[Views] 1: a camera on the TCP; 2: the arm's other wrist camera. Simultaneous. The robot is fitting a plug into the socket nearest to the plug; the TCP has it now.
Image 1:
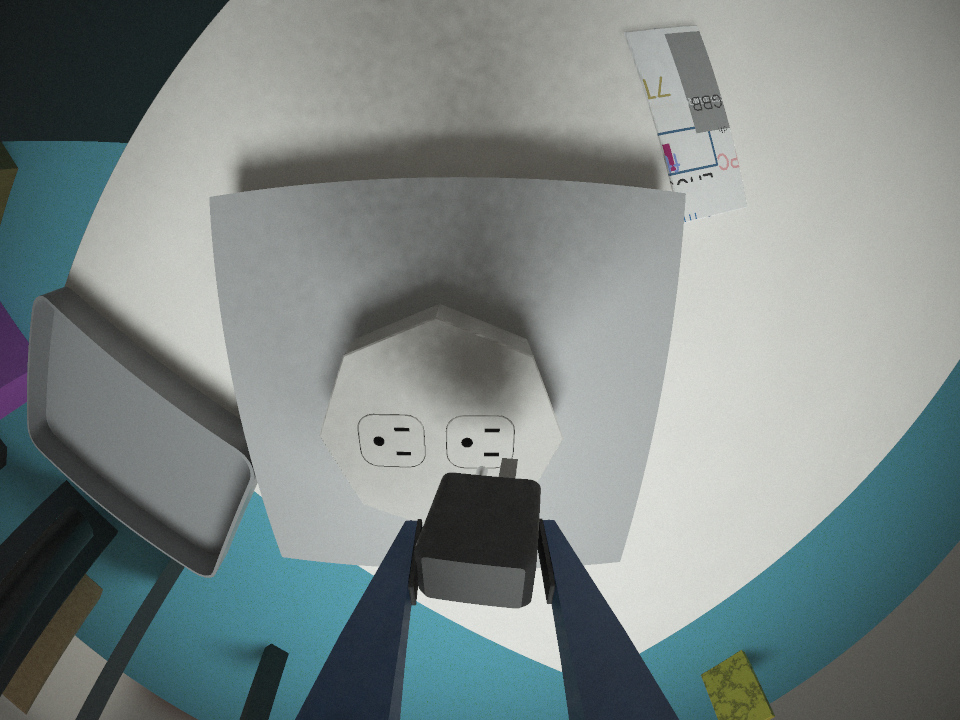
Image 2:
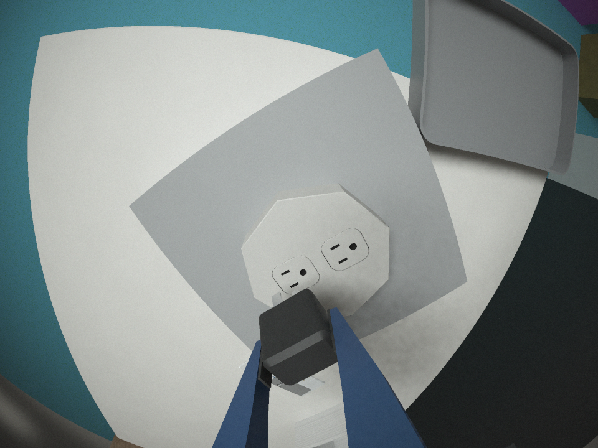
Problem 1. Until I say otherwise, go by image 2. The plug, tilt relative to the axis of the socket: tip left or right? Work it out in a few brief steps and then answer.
Tip at (287, 297)
50 mm back along its center line: (301, 349)
If it were straight, that would be at (287, 354)
The difference has a component of 14.8 px right
At about 1.97 px/mm, that's 14.8 / 1.97 = 7.5 mm
Its back end leans asin(7.5 / 50) = 9° that way, so its tip points left
So: left
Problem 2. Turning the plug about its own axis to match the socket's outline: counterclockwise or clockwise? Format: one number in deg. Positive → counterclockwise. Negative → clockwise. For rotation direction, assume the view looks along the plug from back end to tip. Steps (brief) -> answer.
Across its tip, its midline runs from (277, 303) to (298, 290)
Matched to the socket, that would run from (277, 303) to (298, 290)
So it's rolled about 0°
So: 0
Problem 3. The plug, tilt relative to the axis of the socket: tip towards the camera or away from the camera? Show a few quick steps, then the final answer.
Tip at (287, 297)
50 mm back along its center line: (301, 349)
If it were straight, that would be at (287, 354)
The difference has a component of 4.6 px towards the camera
At about 1.25 px/mm, that's 4.6 / 1.25 = 3.7 mm
Its back end leans asin(3.7 / 50) = 4° that way, so its tip points away from the camera
So: away
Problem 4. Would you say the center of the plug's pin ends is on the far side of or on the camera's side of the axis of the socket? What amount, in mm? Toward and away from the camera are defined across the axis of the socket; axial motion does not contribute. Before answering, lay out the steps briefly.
Image 2: tip at (287, 297), socket at (296, 276)
Image 1: tip at (496, 471), socket at (480, 442)
Let g be the gap along the axis, d the offset away from image 2's camera, and s the offset to the right in image 2
s ≈ -5.7 mm
In image 2 it looks 13.8 mm out along the axis: 0.55 g + 0.84 d + 0.02 s = 13.8
In image 1 it looks 12.1 mm out along the axis: 0.53 g - 0.71 d - 0.47 s = 12.1
Solving: g = 21.3 mm, d = 2.6 mm
So: 2.6 mm to the far side
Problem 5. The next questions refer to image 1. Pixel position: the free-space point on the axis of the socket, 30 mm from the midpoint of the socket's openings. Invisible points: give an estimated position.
(481, 482)
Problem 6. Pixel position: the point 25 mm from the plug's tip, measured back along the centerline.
(488, 510)
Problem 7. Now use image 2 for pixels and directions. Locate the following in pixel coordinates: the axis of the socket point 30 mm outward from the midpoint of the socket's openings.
(296, 301)
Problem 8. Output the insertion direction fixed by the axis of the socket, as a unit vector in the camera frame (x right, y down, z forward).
[-0.02, -0.38, 0.93]
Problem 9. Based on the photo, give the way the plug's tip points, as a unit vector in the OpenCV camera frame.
[-0.17, -0.30, 0.94]
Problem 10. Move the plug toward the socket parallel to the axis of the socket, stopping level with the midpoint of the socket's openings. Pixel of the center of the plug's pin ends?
(288, 279)
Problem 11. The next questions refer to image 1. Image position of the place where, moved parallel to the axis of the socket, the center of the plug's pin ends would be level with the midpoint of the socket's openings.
(494, 443)
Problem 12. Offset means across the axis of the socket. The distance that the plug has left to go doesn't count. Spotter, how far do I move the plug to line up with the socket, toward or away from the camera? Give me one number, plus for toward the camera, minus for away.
+1.1 mm
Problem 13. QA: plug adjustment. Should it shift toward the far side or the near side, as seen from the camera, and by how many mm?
Near side, 1.1 mm
